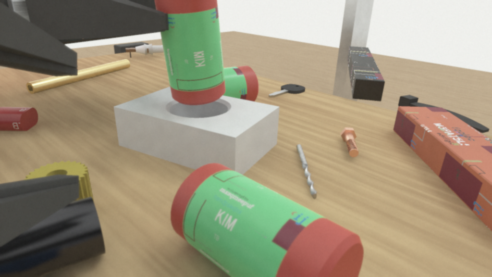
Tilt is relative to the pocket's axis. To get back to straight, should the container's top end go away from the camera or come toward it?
Away
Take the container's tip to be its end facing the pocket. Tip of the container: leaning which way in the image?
Right
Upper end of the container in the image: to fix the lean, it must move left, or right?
right
